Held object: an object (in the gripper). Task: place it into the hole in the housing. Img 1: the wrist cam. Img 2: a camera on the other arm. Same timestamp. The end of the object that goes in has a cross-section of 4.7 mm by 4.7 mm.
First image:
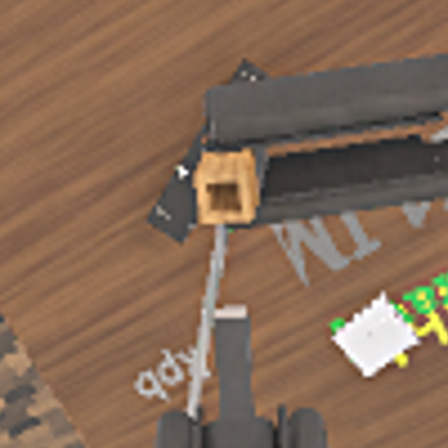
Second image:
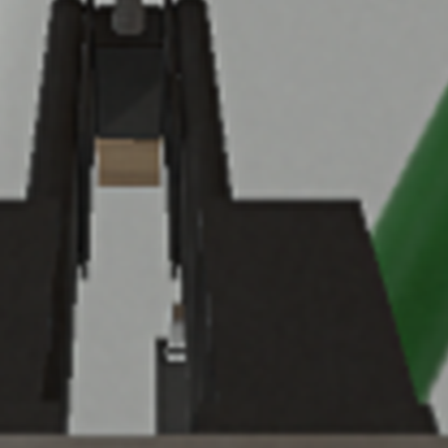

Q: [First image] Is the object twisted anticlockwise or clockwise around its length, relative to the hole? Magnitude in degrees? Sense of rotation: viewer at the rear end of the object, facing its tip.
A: Hard to tell from this view: probably between 16° clockwise and 21° anticlockwise. A closer look or another angle would help.
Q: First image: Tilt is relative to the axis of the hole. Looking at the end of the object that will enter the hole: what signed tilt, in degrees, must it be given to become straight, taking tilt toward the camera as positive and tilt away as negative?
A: 6°
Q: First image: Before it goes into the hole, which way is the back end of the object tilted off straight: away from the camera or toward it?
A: The back end is tilted 6° toward the camera.
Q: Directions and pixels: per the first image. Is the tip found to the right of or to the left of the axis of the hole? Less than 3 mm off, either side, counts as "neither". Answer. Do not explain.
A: Right
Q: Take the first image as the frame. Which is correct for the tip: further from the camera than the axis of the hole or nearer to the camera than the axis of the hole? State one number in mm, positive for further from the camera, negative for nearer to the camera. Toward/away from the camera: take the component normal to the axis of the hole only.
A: 6.2
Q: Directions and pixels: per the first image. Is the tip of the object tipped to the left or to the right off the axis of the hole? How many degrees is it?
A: 8° left
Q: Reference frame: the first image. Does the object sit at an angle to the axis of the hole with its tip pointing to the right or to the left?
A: Left
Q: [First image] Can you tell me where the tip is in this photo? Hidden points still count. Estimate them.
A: [231, 318]
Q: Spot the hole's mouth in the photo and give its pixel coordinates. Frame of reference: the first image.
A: [223, 198]
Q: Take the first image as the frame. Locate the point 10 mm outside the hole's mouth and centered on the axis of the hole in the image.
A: [215, 224]
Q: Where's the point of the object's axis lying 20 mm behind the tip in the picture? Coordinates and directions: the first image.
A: [235, 381]
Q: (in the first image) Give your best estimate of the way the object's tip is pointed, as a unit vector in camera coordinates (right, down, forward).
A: [-0.02, -0.54, 0.84]
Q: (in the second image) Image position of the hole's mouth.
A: [129, 164]
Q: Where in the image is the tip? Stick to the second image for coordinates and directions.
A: [184, 311]
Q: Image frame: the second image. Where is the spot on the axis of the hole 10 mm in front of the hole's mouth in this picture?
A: [129, 215]
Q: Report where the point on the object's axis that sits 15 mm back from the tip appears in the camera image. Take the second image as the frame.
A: [178, 387]
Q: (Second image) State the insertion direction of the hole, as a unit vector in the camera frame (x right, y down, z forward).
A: [0.00, -0.77, -0.64]
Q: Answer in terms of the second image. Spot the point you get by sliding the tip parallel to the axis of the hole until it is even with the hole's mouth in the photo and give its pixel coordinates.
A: [189, 183]
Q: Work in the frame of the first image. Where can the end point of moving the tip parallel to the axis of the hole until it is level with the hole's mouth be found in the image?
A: [251, 241]
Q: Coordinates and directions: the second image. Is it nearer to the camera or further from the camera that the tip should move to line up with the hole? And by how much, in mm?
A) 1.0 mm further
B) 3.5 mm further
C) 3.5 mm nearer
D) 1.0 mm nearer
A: B
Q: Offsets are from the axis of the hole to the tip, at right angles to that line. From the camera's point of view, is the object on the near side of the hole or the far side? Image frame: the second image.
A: The near side.
